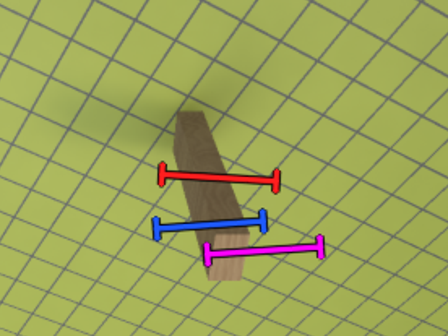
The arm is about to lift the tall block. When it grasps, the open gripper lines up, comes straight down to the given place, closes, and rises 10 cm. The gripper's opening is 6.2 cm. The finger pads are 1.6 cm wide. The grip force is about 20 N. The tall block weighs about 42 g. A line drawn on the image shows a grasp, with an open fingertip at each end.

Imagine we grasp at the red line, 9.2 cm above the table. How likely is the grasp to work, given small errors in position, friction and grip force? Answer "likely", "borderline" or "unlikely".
unlikely
